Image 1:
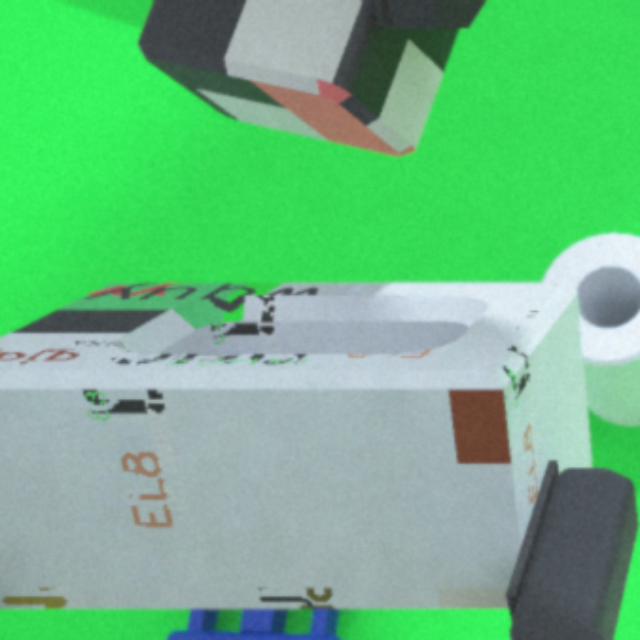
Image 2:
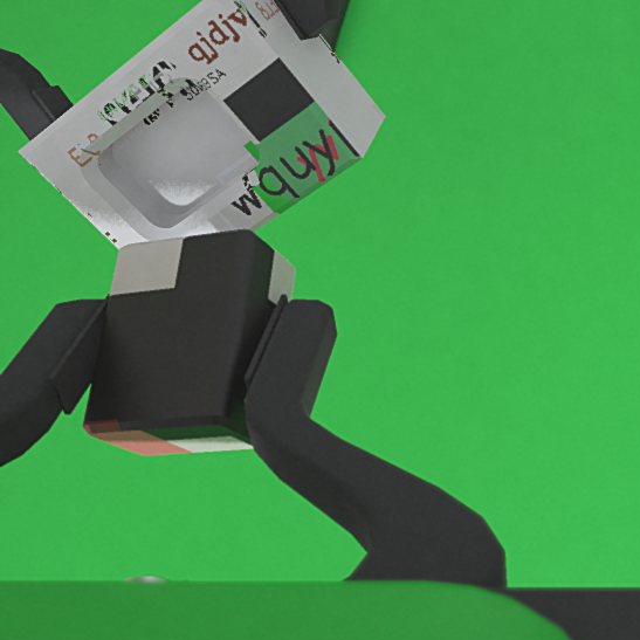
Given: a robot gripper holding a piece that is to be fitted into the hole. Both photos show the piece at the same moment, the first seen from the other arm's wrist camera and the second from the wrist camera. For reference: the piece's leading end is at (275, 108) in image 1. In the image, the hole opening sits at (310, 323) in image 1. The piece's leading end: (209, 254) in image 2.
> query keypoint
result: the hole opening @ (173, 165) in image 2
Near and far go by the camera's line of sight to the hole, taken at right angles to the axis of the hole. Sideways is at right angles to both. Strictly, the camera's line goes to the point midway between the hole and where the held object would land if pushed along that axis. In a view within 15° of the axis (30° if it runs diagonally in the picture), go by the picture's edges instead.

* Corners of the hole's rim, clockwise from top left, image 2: (83, 165), (191, 82), (264, 164), (157, 240)
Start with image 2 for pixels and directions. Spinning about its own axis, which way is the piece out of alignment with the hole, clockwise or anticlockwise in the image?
It's out clockwise.
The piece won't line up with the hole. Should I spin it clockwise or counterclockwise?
Spin it 20° counterclockwise.
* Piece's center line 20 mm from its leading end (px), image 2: (182, 418)
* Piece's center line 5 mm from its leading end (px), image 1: (299, 43)
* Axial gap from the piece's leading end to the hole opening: 13.1 mm
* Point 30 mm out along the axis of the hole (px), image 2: (58, 284)
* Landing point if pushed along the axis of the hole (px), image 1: (304, 291)
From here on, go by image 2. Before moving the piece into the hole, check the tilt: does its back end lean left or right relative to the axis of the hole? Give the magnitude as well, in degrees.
Right, 24°
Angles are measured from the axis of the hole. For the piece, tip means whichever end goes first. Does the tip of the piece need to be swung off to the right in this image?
Yes.
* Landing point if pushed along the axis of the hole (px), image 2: (245, 206)
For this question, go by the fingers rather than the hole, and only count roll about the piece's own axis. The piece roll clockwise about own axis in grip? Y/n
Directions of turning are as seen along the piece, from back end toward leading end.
No
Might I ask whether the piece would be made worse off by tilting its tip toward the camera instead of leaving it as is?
Yes
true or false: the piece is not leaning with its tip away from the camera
true
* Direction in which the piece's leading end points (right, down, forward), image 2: [0.01, -0.93, 0.36]
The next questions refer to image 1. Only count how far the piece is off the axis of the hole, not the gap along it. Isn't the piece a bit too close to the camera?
No
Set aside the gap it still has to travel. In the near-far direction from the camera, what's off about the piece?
It's too far from the camera.
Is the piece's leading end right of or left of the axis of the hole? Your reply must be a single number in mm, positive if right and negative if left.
-0.1
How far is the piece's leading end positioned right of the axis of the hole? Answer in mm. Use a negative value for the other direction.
-0.1
